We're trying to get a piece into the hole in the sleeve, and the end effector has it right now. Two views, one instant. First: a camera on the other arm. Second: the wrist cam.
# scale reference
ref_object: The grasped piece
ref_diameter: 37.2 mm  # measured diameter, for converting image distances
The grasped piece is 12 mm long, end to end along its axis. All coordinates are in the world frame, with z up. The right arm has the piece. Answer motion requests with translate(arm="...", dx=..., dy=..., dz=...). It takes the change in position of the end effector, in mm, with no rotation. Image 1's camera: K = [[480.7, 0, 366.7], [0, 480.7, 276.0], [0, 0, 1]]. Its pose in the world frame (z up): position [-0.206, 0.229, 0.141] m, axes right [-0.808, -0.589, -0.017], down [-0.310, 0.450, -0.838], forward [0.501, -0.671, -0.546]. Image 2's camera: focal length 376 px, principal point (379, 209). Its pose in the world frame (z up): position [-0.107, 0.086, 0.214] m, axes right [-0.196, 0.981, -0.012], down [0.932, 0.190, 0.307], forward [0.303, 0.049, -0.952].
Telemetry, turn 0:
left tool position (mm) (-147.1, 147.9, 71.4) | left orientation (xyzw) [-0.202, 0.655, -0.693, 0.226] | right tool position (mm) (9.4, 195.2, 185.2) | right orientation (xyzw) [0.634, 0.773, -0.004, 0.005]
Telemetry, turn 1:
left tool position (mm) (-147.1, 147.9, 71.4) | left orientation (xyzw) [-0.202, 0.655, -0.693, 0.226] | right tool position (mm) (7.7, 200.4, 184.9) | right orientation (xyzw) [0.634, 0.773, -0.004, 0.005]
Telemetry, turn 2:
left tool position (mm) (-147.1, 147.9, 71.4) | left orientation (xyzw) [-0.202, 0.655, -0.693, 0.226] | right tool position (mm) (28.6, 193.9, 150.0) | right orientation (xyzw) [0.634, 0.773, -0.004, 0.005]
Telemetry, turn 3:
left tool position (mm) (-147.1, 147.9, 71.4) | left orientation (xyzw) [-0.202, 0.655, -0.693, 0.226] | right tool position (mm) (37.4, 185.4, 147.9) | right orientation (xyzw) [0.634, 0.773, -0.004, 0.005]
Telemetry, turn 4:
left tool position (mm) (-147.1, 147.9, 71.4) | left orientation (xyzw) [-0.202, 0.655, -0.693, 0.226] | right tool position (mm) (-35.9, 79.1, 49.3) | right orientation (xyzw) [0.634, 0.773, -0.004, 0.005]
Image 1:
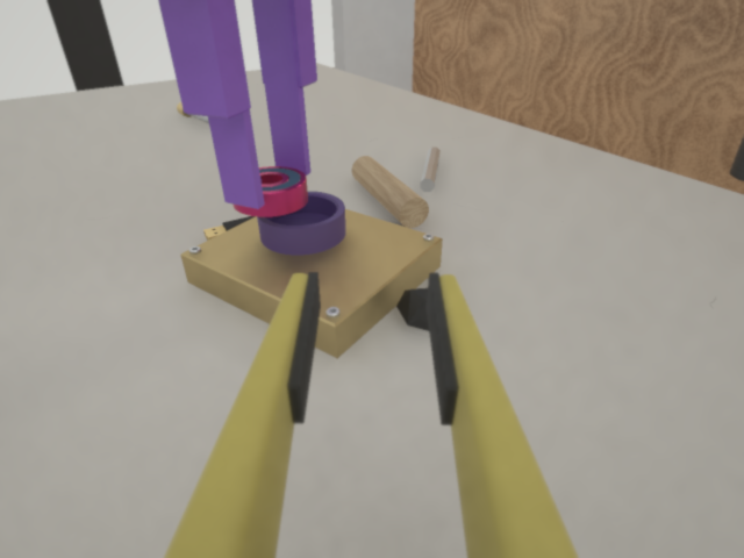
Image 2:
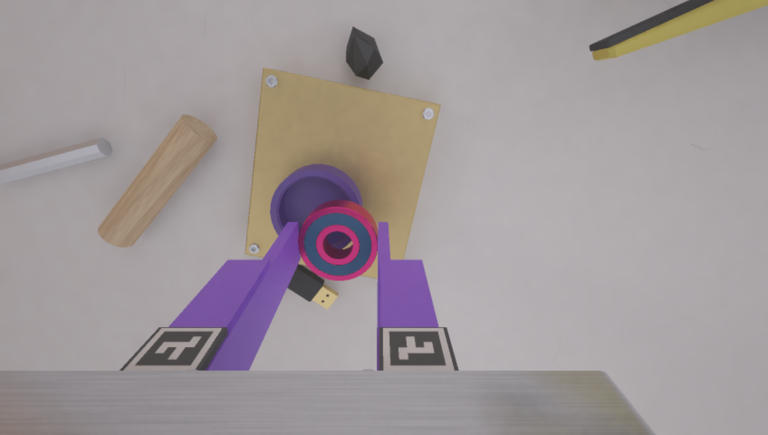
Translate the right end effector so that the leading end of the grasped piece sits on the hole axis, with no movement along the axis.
translate(arm="right", dx=-5.5, dy=-14.9, dz=0.0)
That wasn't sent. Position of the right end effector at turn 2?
(28.6, 193.9, 150.0)
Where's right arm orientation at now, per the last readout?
[0.634, 0.773, -0.004, 0.005]
